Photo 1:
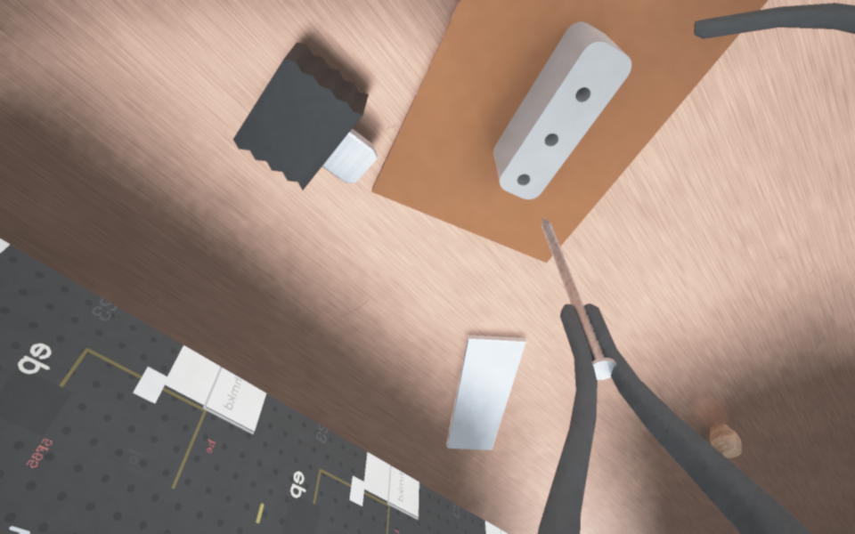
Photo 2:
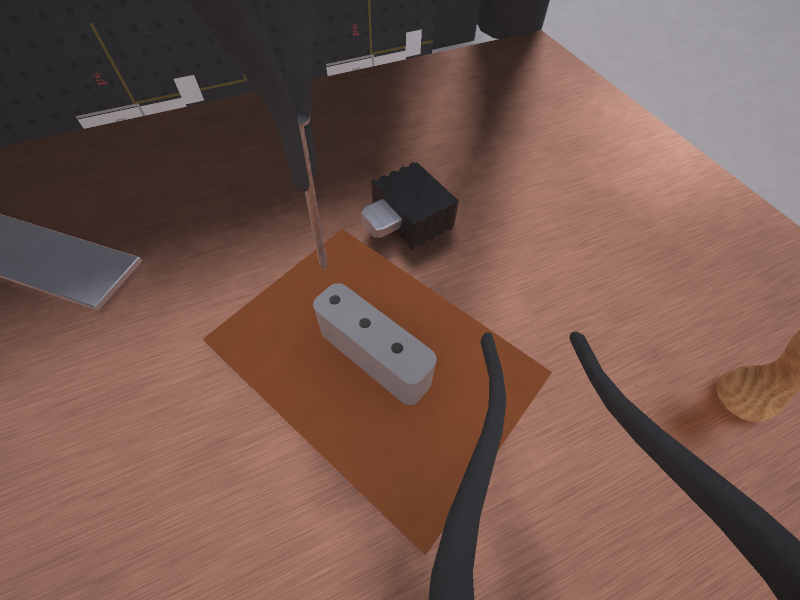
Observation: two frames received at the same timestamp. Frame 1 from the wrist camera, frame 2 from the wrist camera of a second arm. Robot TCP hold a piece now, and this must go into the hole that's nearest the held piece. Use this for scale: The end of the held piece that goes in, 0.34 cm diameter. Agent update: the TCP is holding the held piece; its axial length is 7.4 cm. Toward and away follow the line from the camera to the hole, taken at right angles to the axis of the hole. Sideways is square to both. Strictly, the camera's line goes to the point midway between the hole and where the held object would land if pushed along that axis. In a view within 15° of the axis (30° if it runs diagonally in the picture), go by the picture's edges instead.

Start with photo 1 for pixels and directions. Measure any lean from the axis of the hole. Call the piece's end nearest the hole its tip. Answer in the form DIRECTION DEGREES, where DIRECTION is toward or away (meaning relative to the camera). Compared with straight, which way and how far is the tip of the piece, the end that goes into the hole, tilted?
away 1.6

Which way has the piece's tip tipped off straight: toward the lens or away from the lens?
Away from the lens, by 1.6°.

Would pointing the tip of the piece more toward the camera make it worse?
No

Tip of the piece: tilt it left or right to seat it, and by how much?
Right by 2.1°

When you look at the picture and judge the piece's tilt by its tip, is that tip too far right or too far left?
The tip is too far left.

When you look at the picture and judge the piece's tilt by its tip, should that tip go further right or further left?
The tip should go further right.

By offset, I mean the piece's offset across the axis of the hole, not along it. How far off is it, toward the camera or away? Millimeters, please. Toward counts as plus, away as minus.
-1.4 mm

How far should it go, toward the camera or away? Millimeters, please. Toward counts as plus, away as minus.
+1.4 mm

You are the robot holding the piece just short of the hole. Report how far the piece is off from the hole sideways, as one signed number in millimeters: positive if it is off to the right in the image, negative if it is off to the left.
+3.1 mm

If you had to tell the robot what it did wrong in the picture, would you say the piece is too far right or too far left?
I'd say it's too far right.
